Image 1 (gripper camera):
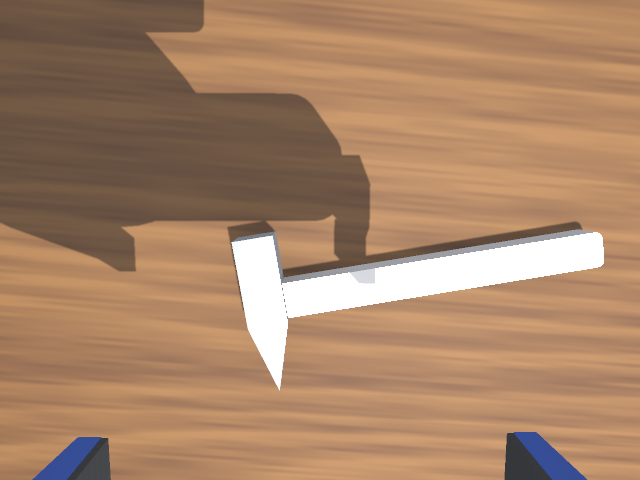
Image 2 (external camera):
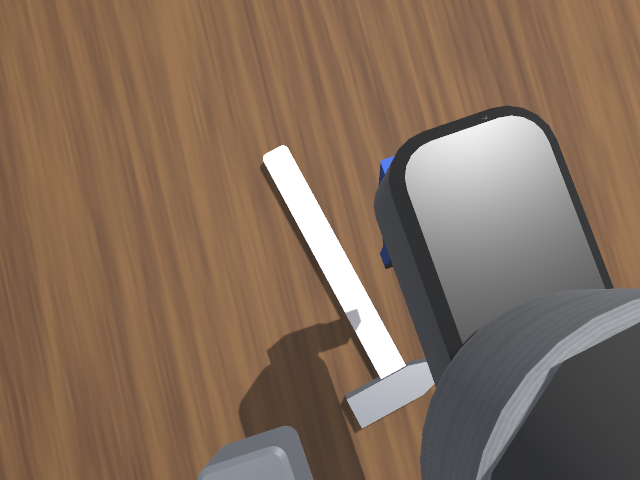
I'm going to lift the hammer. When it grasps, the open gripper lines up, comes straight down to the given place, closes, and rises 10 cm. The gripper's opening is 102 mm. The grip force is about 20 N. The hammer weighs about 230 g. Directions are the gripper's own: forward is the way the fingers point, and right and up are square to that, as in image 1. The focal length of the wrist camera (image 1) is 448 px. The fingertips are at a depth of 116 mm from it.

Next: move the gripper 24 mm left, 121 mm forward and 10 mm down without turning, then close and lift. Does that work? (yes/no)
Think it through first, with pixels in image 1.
Open fingertips: (166, 341) and (360, 339)
Their height above the table: 9 mm
Way in: clear.
The fingers overlap it by 11 mm from their tips.
Width at the pads: 17 mm
Once gripped, the pads press on it about 15° from head-on.
Weight: about 230 g
Center of mass: (286, 293), 27 mm horizontally from the middle of where it's gripped
The pads can hold that.
Answer: yes

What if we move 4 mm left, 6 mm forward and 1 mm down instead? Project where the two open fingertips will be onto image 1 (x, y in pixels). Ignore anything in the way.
(103, 457) and (480, 453)

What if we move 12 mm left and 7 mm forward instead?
(76, 448) and (448, 444)

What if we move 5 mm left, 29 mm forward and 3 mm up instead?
(135, 402) and (452, 399)

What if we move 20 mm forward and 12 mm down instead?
(142, 463) and (474, 458)
